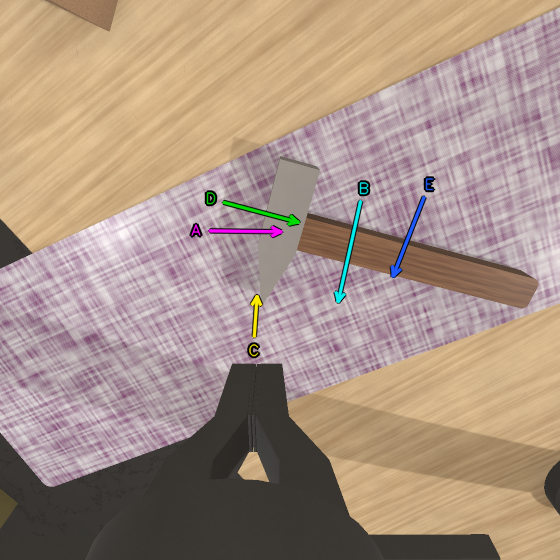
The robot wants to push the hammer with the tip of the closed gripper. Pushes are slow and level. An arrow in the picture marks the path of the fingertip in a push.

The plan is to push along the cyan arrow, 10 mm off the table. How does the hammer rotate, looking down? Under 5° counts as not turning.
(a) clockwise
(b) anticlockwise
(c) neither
a
